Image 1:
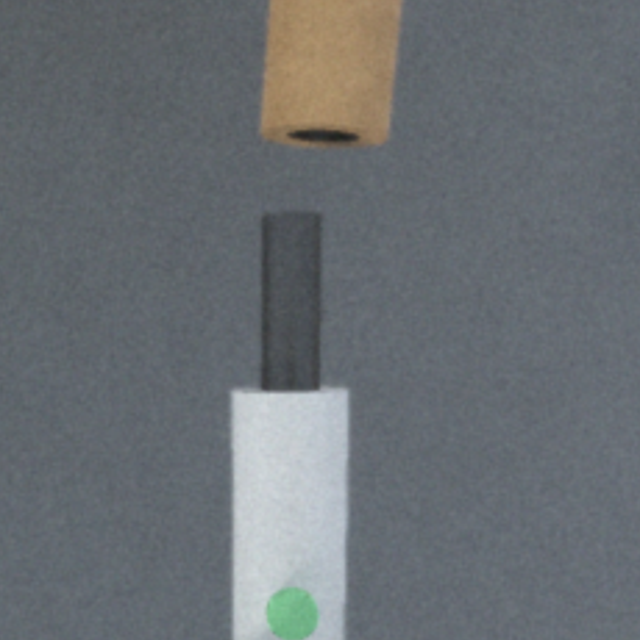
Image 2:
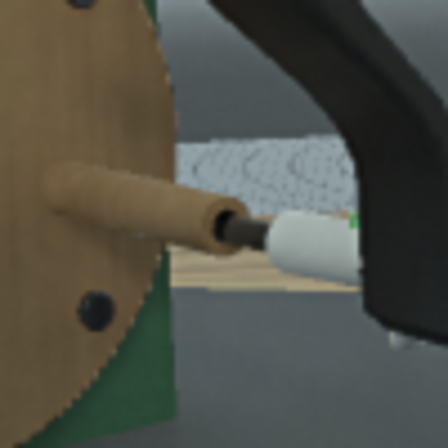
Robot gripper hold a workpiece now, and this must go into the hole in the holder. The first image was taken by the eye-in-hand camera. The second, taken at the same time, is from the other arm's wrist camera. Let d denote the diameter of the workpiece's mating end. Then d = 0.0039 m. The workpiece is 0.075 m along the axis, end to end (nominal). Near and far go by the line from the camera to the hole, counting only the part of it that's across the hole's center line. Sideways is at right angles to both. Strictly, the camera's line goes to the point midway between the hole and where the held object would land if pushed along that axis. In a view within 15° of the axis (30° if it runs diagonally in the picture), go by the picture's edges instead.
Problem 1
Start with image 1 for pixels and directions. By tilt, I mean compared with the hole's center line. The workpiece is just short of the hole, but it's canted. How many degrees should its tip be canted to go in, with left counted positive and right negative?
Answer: -5°
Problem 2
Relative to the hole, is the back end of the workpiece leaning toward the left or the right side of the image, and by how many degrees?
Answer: Toward the right side, 5 degrees
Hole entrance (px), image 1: (323, 136)
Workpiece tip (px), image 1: (291, 215)
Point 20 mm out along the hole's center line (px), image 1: (296, 445)
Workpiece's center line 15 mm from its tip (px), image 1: (289, 444)
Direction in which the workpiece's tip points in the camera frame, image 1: [-0.02, -0.98, -0.21]
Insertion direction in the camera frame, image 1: [0.06, -0.98, -0.21]
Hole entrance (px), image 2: (226, 226)
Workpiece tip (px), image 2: (236, 230)
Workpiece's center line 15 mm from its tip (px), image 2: (308, 244)
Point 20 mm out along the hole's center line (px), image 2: (312, 247)
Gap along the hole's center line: 5 mm
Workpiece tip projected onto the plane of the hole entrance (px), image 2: (215, 225)
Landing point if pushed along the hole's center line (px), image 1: (298, 134)
